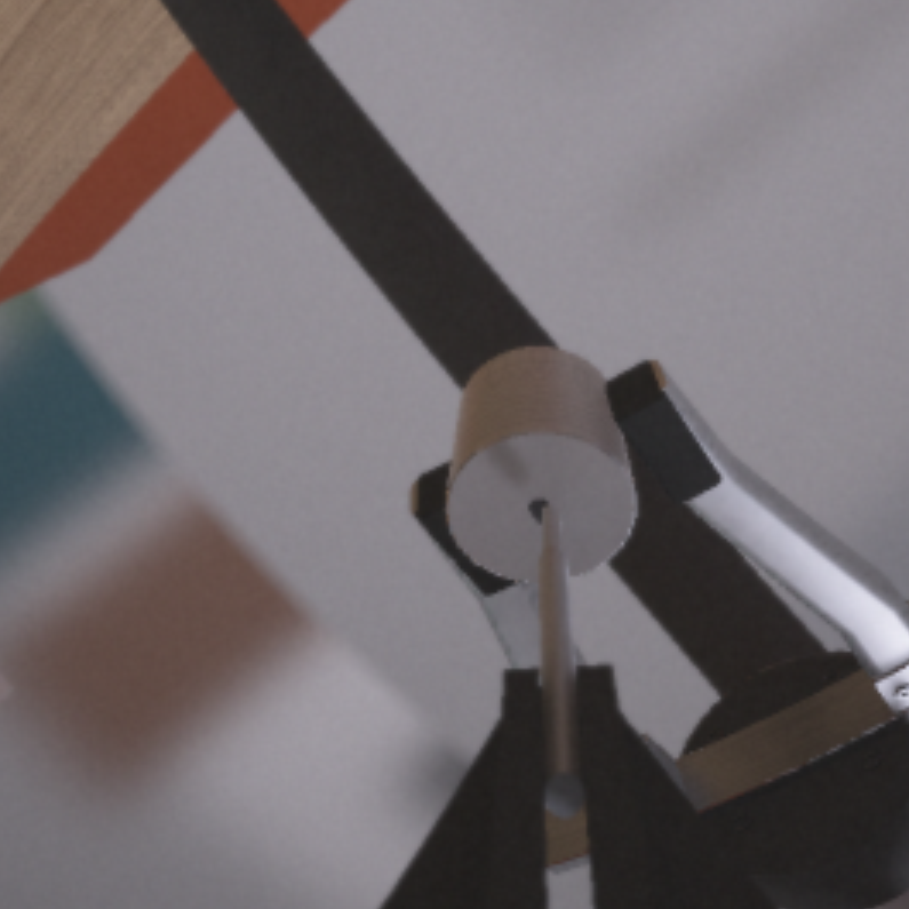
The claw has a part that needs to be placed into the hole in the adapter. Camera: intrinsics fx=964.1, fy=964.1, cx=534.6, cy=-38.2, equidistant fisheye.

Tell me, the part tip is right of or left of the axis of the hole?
right
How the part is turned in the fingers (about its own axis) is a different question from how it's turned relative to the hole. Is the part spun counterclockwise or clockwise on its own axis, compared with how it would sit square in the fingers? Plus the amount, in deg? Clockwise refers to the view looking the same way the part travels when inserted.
Can't tell exactly from this view: probably between 16 degrees clockwise and 17 degrees counterclockwise. A closer look or another angle would help.
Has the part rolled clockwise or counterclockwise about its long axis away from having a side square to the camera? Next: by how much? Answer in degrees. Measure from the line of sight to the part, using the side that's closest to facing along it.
Can't tell exactly from this view: somewhere between 26 degrees clockwise and 7 degrees counterclockwise. A closer look or another angle would help.
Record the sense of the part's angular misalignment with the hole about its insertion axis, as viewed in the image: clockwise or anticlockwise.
clockwise
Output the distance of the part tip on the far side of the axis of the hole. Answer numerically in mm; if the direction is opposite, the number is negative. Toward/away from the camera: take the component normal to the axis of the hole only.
-0.5
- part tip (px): (550, 517)
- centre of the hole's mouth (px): (542, 512)
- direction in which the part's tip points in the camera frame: [-0.01, 0.00, 1.00]
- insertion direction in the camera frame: [-0.01, 0.00, 1.00]
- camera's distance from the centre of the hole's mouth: 16.0 cm
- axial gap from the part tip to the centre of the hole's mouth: 2.3 mm
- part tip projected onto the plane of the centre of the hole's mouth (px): (550, 509)
